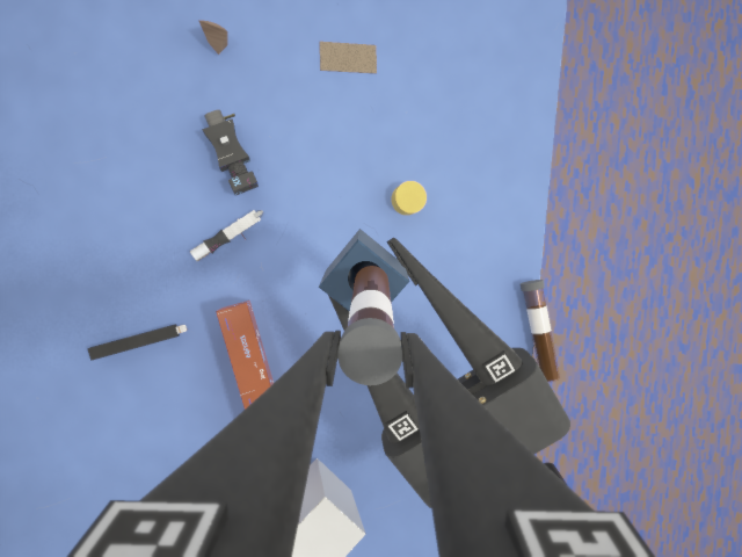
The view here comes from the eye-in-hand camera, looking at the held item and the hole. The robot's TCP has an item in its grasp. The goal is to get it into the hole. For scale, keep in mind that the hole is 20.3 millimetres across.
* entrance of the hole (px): (366, 278)
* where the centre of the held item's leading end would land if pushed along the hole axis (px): (371, 280)
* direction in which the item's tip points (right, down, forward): [0.01, -0.25, 0.97]

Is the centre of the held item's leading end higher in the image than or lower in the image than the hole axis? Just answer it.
lower

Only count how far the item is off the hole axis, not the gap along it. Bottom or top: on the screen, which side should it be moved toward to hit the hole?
top

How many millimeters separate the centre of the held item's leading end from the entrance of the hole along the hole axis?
Unclear when looking along the axis: about 0 to 10 mm. A look from the side would help.
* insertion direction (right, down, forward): [0.00, -0.24, 0.97]

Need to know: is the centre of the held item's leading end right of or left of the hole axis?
right
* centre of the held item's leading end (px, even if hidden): (371, 281)

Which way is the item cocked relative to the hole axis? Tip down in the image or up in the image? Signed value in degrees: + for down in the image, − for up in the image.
-1

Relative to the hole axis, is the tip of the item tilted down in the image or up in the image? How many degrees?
up, 1°
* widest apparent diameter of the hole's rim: 36 px
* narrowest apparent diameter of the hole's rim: 35 px
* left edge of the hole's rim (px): (347, 278)
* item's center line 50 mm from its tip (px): (371, 310)
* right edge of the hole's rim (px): (384, 278)
